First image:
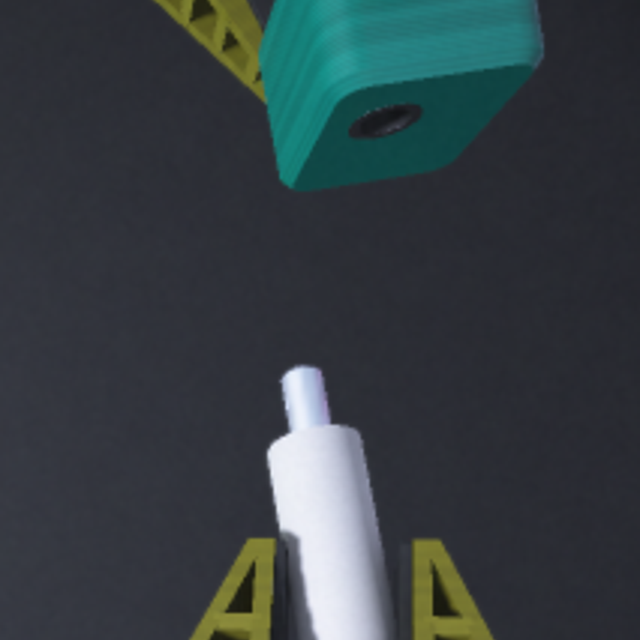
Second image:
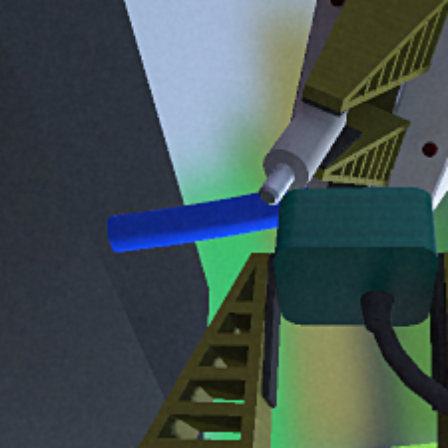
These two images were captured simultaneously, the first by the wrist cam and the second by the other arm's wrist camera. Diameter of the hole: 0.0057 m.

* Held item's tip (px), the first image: (300, 372)
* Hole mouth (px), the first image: (385, 121)
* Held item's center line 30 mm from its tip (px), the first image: (338, 582)
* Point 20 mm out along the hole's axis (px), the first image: (417, 308)
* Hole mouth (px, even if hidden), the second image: (375, 238)
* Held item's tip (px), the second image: (267, 197)
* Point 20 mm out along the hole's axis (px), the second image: (374, 173)
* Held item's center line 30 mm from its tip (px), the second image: (313, 130)
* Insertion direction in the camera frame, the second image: [-0.07, 0.81, -0.58]
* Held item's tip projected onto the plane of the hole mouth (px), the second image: (259, 263)
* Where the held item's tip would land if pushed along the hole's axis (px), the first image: (271, 216)
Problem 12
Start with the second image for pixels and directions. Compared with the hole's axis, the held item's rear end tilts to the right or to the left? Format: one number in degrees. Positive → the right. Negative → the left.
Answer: 19.0
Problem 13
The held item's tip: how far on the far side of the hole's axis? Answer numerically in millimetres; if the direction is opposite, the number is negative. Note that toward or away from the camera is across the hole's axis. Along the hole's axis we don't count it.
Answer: 9.7
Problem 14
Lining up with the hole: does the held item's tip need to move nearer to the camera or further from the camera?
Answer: Nearer
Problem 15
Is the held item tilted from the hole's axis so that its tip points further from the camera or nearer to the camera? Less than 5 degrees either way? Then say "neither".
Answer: neither
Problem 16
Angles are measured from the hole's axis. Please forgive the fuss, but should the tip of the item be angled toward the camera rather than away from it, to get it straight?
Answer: No
